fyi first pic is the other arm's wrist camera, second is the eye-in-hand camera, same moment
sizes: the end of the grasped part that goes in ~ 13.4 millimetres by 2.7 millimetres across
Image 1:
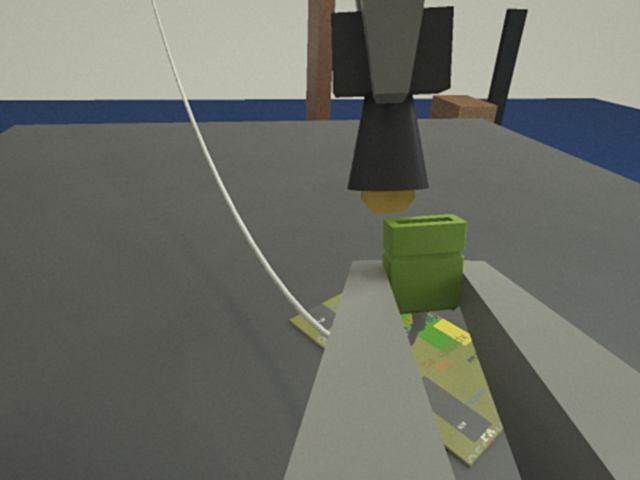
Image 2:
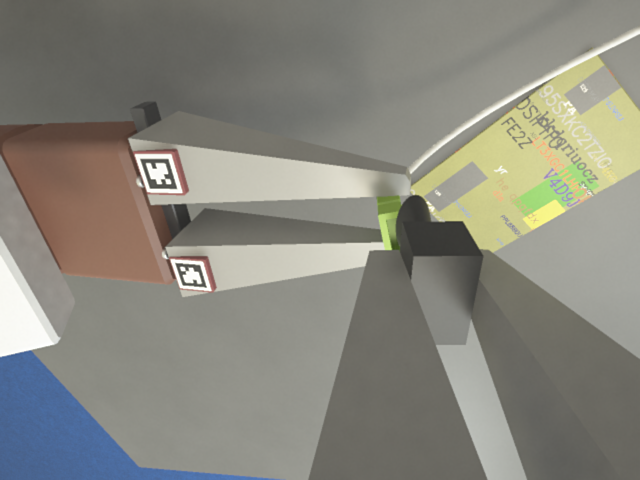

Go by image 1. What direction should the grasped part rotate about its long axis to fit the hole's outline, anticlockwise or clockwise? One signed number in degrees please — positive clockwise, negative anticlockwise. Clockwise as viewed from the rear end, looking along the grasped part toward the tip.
-13
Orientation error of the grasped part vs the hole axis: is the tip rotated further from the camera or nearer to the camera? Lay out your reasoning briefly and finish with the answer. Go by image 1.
If it were straight, the grasped part would be seen about 76° from end-on
It's seen about 79° from end-on
Its rear end leans 79 - 76 = 3° further from the camera, so its tip points nearer to the camera
Answer: Nearer
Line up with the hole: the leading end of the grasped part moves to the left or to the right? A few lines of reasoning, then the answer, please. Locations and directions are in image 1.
Tip at (387, 212), hole at (424, 220)
Gap along the axis ≈ 1.0 mm
Pushed straight in, it lands at (387, 216)
Its miss has a component of 36.8 px to the left
Scale that way ≈ 4.04 px/mm
Offset = 36.8 / 4.04 = 9.1 mm
Answer: Right
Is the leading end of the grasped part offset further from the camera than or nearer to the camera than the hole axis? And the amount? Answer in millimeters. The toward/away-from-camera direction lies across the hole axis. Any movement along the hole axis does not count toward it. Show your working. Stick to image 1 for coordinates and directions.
Image 1: tip at (387, 212), hole at (424, 220)
Image 2: tip at (409, 215), hole at (394, 237)
Let g be the gap along the axis, d the offset away from image 1's camera, and s the offset to the right in image 1
s ≈ -9.1 mm
In image 1 it looks 1.7 mm out along the axis: 0.96 g + 0.26 d + 0.01 s = 1.7
In image 2 it looks 5.7 mm across the axis (right is positive): 0.95 d - 0.3 s = 5.7
Solving: g = 1.0 mm, d = 3.1 mm
Answer: Further, 3.1 mm
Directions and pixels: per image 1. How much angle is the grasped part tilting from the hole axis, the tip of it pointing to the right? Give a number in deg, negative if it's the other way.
1
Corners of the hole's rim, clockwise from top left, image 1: (394, 220), (448, 216), (454, 220), (398, 224)
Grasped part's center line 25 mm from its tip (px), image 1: (388, 111)
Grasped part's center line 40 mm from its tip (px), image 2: (436, 289)
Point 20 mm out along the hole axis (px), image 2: (399, 270)
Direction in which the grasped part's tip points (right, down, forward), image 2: [0.02, -0.50, 0.87]
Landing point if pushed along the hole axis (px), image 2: (409, 214)
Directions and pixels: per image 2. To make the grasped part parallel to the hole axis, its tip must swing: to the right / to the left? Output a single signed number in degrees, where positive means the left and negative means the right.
-4
